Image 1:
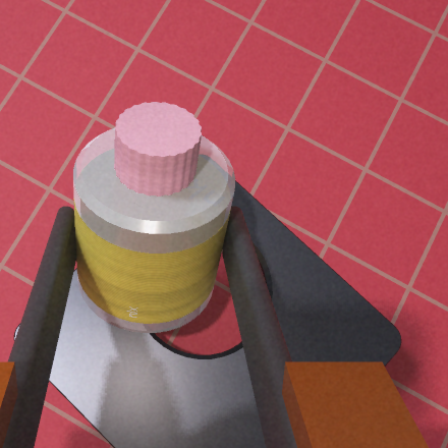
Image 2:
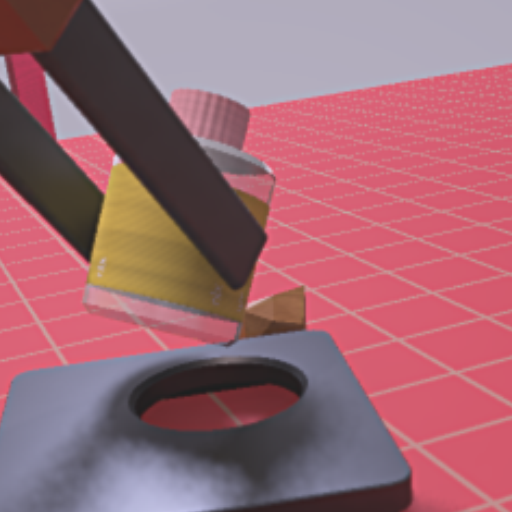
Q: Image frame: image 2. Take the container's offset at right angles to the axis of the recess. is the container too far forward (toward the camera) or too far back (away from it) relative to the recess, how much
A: too far back, 13 mm
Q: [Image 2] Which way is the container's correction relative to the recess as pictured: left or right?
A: Right
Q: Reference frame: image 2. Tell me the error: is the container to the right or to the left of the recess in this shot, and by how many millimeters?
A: To the left, 12 millimeters
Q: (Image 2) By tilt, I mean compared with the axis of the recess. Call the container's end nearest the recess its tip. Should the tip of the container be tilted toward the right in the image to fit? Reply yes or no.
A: yes
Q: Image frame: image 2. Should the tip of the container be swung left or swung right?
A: It should be swung right.
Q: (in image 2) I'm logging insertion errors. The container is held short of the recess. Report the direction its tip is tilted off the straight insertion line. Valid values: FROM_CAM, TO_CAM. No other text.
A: TO_CAM
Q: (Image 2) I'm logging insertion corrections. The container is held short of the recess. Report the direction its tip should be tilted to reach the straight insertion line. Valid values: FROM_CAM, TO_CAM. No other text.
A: FROM_CAM
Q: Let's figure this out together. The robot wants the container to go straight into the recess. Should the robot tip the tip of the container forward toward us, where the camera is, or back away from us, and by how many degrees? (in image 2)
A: Back away from us, 20 degrees.
